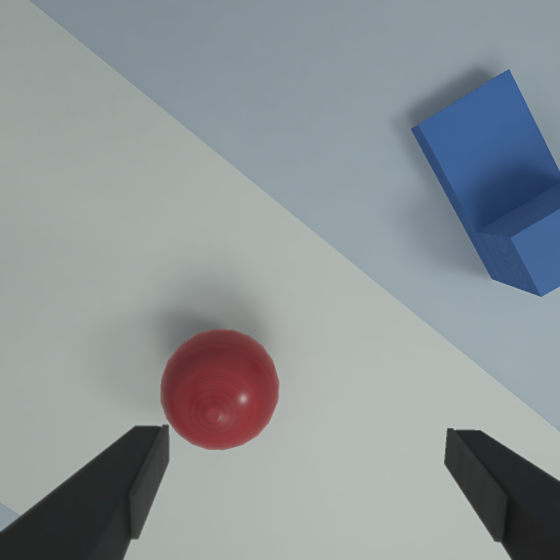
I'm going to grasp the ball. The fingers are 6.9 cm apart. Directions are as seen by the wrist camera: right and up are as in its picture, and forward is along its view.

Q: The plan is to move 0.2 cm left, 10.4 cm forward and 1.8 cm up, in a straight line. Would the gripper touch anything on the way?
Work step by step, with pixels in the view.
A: Path of the gripper's tip: (308, 443) to (291, 329)
Height above the table: 11.2 cm to 0.6 cm
After 6.9 cm, a finger hits the ball at (205, 364).
Answer: Yes

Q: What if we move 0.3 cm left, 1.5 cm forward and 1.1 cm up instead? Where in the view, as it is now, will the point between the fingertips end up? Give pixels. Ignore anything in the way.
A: (294, 384)

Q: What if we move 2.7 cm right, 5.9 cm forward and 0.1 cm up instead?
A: (369, 386)

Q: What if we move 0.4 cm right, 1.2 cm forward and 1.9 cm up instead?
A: (321, 358)

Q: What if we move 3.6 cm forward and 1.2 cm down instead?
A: (301, 443)

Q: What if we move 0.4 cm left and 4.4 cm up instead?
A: (293, 269)

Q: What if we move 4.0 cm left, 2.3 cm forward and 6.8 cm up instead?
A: (170, 189)
